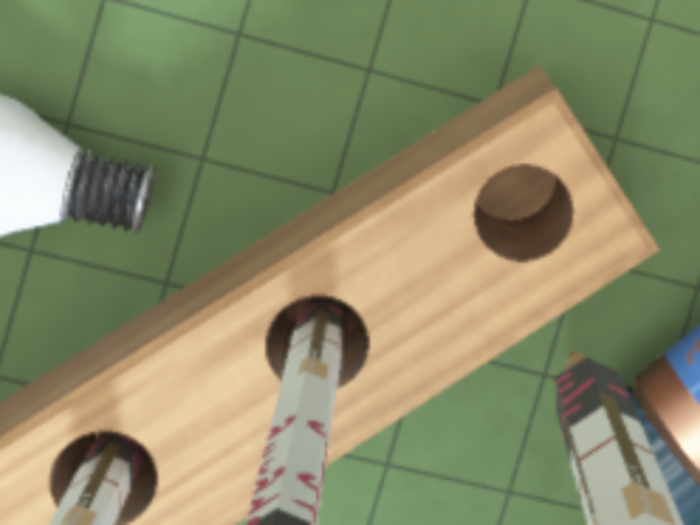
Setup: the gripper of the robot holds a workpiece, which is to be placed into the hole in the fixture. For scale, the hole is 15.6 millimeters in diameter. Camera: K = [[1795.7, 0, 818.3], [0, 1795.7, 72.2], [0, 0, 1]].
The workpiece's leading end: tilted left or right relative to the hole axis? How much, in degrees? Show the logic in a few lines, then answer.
Leading end at (574, 355)
50 mm back along its center line: (624, 498)
If it were straight, that would be at (622, 498)
The difference has a component of 1.8 px right
At about 10.98 px/mm, that's 1.8 / 10.98 = 0.2 mm
Its tail end leans asin(0.2 / 50) = 0° that way
=> 0 degrees
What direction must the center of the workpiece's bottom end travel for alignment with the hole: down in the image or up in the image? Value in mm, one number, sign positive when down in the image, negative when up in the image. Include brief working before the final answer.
Leading end at (574, 355), hole at (523, 213)
Gap along the axis ≈ 72.2 mm
Pushed straight in, it lands at (533, 235)
Its miss has a component of 22.3 px down in the image
Scale that way ≈ 6.27 px/mm
Offset = 22.3 / 6.27 = 3.6 mm
=> -3.6
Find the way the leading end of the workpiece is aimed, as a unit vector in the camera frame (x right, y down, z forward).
[-0.22, -0.11, 0.97]
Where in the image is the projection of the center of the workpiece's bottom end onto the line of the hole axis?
(561, 326)
